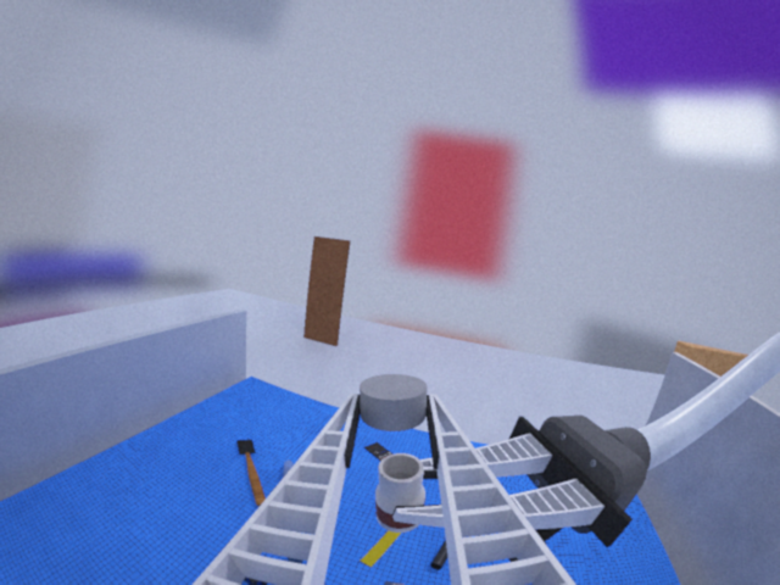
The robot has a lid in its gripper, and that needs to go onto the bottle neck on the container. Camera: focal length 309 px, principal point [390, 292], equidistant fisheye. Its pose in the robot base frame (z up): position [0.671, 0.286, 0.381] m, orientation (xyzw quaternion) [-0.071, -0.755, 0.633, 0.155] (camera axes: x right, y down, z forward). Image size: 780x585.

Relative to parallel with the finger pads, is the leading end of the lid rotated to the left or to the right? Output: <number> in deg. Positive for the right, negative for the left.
-0.1
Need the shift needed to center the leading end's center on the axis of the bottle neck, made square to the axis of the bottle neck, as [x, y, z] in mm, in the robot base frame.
[-3.6, 1.4, 0.5]
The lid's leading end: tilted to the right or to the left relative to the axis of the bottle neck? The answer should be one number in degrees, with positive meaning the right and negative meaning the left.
0.2
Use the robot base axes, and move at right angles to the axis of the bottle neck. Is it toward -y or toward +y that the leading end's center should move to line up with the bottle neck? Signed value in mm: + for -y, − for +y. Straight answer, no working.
-1.4
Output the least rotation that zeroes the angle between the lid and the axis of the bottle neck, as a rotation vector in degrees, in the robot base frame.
[-5, 2, 1]
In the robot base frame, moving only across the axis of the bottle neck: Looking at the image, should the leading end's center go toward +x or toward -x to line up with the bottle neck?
-x
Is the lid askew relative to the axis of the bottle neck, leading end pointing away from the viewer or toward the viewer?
Toward
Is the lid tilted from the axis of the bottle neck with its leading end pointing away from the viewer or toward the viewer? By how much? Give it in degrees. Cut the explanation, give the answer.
Toward, 5.7°
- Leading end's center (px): [393, 415]
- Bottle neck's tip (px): [401, 466]
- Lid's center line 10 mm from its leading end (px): [393, 394]
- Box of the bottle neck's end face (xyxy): [379, 453, 422, 481]
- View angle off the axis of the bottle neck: 46.3°
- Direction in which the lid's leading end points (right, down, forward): [0.00, 1.00, 0.10]
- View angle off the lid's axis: 61.5°
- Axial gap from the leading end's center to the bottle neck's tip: 30.9 mm
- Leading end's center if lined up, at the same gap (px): [402, 415]
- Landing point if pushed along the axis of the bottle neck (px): [392, 466]
